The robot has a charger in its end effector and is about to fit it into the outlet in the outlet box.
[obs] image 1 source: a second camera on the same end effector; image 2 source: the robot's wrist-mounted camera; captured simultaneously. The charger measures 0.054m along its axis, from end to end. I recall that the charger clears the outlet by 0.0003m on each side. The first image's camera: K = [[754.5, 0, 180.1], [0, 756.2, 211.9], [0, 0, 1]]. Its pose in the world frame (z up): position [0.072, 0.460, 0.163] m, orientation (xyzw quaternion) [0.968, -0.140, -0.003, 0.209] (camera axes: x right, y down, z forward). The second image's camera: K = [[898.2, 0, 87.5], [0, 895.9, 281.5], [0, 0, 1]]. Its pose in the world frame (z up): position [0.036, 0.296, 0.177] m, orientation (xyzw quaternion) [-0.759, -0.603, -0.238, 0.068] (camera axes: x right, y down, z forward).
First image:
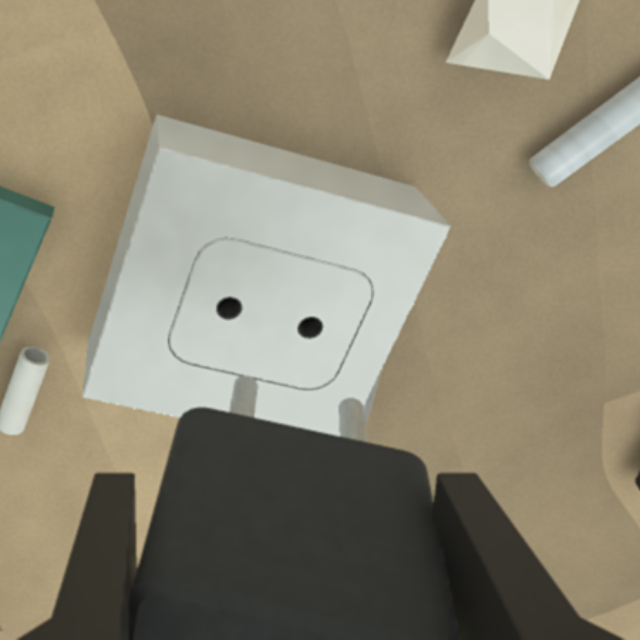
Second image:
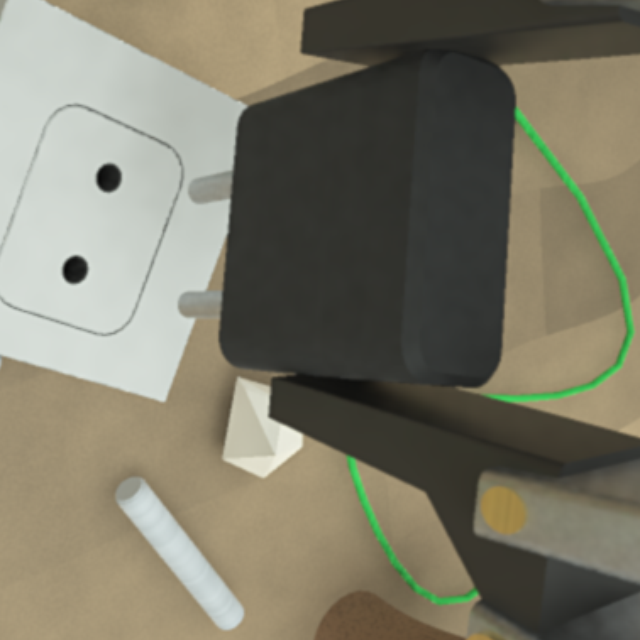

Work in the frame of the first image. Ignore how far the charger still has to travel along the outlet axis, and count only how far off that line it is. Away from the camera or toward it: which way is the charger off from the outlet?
toward
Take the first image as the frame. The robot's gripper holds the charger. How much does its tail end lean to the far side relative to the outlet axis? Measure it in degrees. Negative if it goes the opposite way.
-6
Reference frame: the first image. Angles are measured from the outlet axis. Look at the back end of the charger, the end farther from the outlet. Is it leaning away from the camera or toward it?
Toward it
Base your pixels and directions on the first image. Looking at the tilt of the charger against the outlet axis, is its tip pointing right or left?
Right
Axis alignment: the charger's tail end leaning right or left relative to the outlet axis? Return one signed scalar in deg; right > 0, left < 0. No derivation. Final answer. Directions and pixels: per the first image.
-11
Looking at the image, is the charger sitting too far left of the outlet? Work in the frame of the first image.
No
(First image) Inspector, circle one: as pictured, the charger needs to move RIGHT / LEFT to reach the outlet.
Left
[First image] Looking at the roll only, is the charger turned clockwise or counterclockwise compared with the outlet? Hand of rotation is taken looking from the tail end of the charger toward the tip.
Counterclockwise
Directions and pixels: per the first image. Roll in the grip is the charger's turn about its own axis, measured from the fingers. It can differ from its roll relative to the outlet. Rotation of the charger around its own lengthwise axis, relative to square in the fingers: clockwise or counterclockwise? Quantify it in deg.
Clockwise, 8 deg
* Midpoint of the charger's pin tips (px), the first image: (298, 395)
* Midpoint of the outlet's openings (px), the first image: (270, 318)
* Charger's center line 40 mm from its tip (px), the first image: (290, 573)
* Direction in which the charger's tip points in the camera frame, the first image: [0.17, -0.37, 0.92]
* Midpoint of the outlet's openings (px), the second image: (92, 224)
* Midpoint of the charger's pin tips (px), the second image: (191, 247)
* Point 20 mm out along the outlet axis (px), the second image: (143, 238)
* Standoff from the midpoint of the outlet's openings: 30.8 mm
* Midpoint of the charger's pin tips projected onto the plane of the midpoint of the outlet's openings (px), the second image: (105, 224)
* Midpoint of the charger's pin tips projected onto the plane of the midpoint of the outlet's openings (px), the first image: (270, 306)
